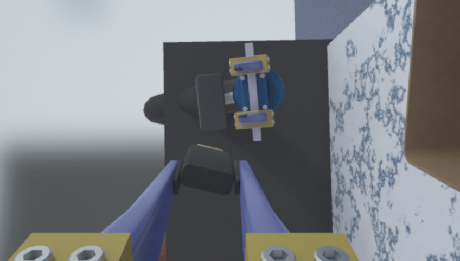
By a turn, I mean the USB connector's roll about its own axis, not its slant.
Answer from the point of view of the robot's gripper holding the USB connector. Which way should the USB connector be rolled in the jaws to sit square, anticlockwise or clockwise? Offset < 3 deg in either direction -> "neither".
anticlockwise
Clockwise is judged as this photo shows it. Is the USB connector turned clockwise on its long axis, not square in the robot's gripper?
yes
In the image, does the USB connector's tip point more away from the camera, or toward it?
away
